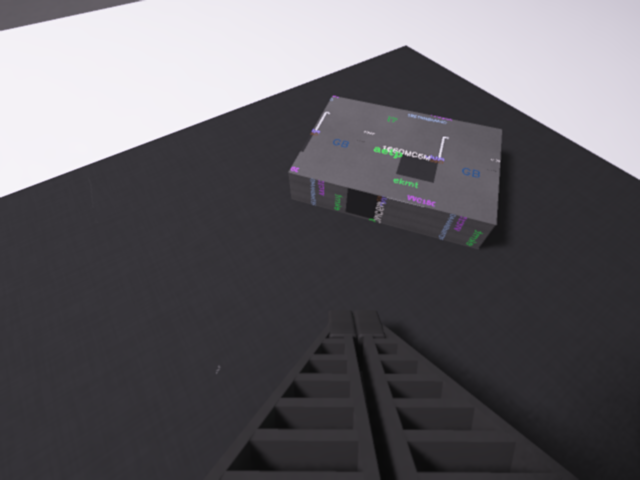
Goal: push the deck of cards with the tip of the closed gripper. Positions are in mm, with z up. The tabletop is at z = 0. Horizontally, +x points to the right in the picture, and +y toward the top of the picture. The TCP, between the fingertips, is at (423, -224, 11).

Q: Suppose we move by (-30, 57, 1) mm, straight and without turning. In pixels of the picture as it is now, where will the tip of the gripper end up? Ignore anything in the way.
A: (273, 194)

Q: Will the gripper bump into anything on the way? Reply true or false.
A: false

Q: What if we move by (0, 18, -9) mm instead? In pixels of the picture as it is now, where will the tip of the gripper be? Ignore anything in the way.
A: (347, 286)

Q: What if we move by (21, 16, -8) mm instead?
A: (403, 291)

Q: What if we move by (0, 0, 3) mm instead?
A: (353, 322)

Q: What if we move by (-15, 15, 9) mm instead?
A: (307, 272)
